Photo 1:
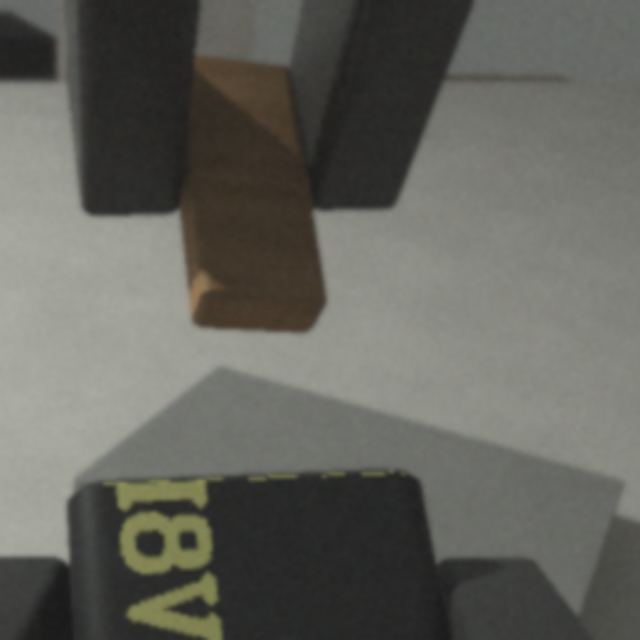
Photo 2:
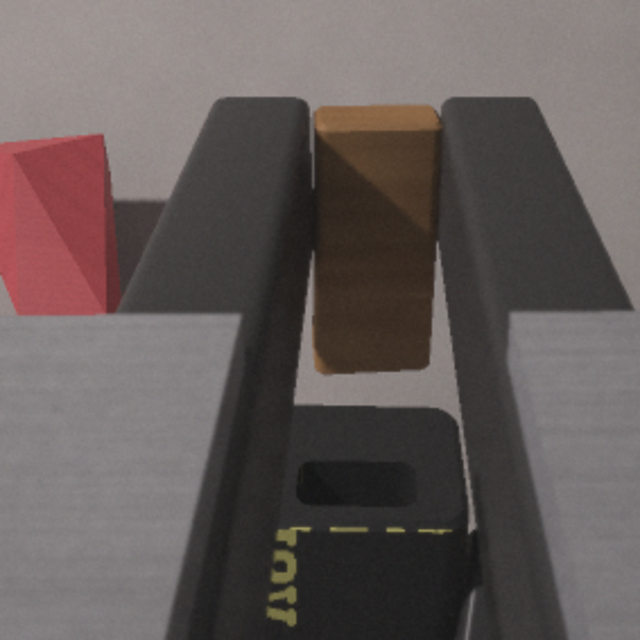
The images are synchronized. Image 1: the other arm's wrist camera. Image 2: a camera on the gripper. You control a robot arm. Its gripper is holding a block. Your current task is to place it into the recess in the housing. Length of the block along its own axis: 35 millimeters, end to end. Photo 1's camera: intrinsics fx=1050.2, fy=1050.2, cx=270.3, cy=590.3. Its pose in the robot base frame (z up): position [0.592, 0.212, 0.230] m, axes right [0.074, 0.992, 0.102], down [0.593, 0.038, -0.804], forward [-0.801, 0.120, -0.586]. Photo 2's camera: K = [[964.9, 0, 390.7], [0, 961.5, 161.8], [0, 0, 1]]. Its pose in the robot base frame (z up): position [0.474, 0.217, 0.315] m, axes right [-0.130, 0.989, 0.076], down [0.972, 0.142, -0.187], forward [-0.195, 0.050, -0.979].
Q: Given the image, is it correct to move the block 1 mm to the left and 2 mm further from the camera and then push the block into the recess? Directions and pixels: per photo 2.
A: Not yet. Turn the block 7° clockwise, as seen from its tail end. Then make that move, and slide it straight in.
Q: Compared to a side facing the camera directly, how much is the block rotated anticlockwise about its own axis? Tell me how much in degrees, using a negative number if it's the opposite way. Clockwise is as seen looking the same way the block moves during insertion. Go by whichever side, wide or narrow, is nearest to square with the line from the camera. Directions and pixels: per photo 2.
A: 7
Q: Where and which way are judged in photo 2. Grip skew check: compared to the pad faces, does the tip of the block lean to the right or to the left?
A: Left
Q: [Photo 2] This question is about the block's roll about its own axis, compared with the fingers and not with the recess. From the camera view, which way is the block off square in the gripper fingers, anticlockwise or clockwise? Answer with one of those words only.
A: anticlockwise
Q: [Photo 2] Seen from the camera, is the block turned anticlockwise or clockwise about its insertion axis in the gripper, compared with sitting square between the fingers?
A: Anticlockwise
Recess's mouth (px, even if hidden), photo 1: (269, 502)
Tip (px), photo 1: (260, 316)
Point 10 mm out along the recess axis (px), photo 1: (259, 423)
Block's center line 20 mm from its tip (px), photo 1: (241, 175)
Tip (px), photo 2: (370, 358)
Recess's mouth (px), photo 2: (357, 483)
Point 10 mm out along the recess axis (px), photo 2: (358, 426)
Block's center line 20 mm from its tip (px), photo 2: (374, 226)
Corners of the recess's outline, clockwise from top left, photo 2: (299, 460), (415, 462), (418, 507), (294, 505)
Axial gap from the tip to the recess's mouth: 23 mm
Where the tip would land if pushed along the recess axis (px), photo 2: (365, 494)
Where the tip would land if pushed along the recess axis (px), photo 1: (284, 493)
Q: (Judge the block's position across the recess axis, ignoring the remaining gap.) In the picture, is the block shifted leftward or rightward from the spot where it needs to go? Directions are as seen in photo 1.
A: It's shifted rightward.
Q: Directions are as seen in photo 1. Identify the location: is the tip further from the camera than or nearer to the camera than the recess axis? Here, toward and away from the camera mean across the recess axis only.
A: Nearer
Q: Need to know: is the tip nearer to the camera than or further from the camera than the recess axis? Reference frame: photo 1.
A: Nearer
